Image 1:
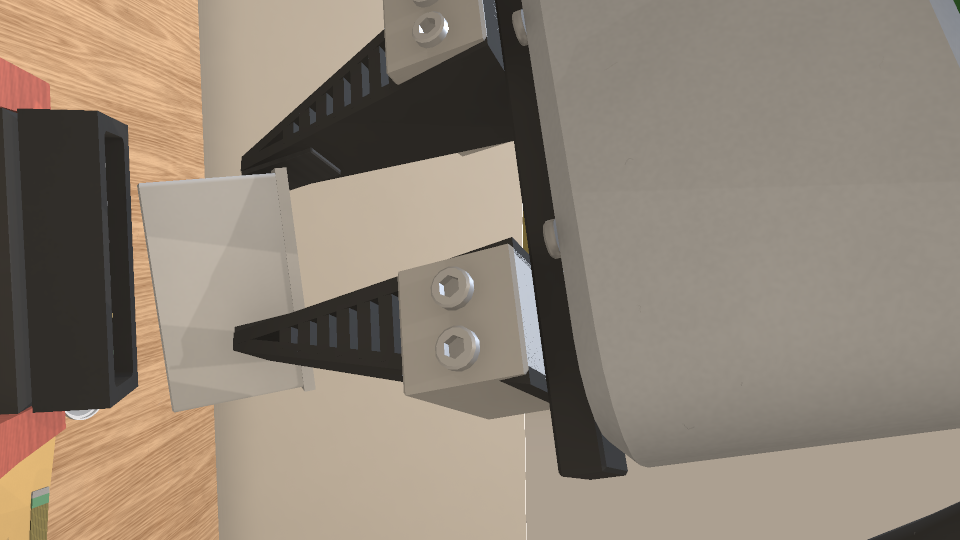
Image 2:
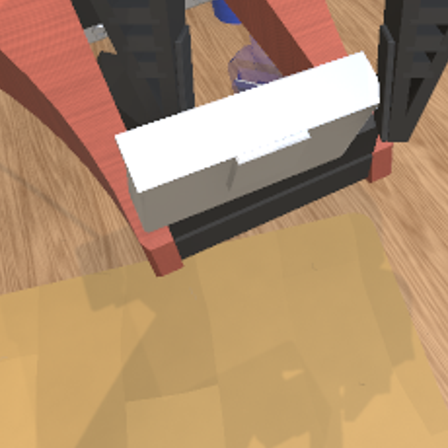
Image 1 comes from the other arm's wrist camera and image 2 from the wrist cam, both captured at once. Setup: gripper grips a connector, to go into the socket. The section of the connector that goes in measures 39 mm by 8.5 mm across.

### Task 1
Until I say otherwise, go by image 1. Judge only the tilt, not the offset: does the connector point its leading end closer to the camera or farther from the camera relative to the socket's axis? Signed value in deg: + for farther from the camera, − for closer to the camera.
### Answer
-11
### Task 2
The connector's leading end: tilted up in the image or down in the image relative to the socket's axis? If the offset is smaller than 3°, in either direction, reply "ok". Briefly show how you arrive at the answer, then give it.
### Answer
Leading end at (156,298)
20 mm back along its center line: (276,281)
If it were straight, that would be at (277,295)
The difference has a component of 13.1 px up in the image
At about 5.51 px/mm, that's 13.1 / 5.51 = 2.4 mm
Its rear end leans asin(2.4 / 20) = 7° that way, so its leading end points down in the image
Answer: down
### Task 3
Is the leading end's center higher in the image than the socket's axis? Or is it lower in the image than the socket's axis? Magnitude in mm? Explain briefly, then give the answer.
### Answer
Leading end at (156,298), socket at (119,259)
Gap along the axis ≈ 3.5 mm
Pushed straight in, it lands at (133,298)
Its miss has a component of 39.6 px down in the image
Scale that way ≈ 6.03 px/mm
Offset = 39.6 / 6.03 = 6.6 mm
Answer: lower, 6.6 mm
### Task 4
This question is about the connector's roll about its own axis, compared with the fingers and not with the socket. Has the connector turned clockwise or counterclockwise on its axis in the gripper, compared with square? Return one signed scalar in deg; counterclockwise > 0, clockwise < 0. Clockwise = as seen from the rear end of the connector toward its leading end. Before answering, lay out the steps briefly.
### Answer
Across its leading end, its midline runs from (138,184) to (173,407)
Square in the fingers, that would run from (143,198) to (169,409)
So it's rolled about 26° counterclockwise
Answer: 26
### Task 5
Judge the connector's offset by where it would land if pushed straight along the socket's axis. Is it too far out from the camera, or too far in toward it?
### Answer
Too far out from the camera, 7.1 mm.
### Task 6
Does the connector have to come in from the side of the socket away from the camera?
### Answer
Yes
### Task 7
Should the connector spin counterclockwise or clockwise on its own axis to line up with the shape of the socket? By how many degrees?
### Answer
0°
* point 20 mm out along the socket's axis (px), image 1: (250,257)
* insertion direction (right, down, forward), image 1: [-0.98, 0.02, -0.21]
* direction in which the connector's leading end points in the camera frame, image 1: [-0.91, 0.14, -0.39]
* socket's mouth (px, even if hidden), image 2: (260,139)
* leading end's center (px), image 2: (240,172)
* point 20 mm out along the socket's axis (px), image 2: (257,77)
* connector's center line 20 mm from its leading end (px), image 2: (255,127)
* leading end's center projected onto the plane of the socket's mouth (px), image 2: (241,181)
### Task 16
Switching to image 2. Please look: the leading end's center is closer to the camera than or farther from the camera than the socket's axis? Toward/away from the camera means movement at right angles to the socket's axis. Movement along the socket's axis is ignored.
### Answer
closer
